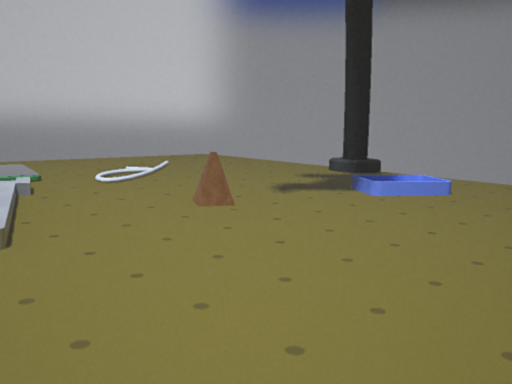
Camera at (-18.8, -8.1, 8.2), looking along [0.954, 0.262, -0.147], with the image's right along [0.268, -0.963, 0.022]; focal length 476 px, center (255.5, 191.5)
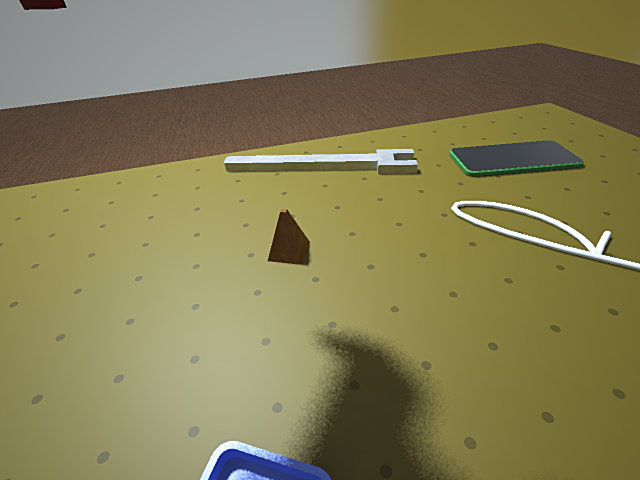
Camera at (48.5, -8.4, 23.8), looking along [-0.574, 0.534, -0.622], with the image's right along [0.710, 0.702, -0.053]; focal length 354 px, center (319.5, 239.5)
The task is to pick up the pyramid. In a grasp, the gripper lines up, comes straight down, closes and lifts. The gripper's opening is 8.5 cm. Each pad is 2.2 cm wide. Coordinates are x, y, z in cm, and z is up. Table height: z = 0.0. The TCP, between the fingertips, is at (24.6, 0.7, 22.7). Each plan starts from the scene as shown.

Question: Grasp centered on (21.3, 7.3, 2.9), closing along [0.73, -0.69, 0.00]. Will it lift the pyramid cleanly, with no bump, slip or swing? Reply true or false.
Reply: false

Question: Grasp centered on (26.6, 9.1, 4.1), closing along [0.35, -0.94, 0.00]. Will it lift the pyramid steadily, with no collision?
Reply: Yes.

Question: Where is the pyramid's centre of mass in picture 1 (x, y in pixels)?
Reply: (213, 188)

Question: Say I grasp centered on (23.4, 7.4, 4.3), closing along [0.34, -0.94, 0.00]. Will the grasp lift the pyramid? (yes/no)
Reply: no

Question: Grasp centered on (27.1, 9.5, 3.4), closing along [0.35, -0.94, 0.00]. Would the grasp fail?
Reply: Yes

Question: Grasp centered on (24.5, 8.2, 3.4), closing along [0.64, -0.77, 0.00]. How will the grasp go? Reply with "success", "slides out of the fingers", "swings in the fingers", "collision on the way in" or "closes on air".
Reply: success
